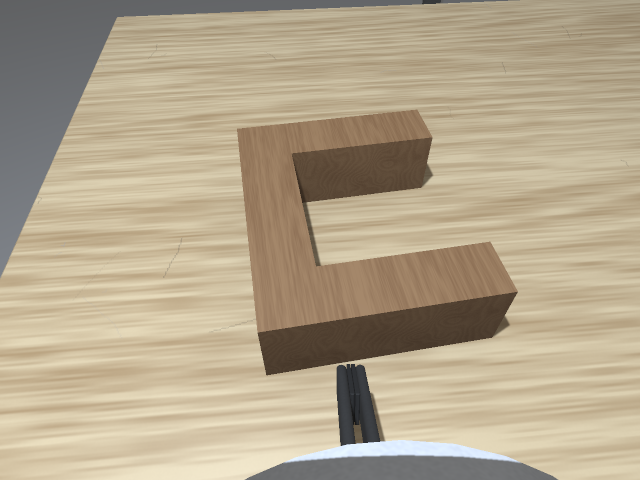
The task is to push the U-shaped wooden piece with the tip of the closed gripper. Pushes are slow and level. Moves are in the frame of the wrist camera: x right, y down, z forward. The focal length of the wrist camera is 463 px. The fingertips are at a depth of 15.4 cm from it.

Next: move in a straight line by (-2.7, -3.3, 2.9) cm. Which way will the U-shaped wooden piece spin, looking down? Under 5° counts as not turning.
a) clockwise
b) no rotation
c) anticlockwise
a

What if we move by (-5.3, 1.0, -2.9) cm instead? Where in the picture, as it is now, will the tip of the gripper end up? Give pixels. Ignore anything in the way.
(159, 449)

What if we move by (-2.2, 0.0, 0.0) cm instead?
(283, 377)

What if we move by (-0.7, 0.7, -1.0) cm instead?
(328, 408)

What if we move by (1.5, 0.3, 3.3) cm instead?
(383, 360)
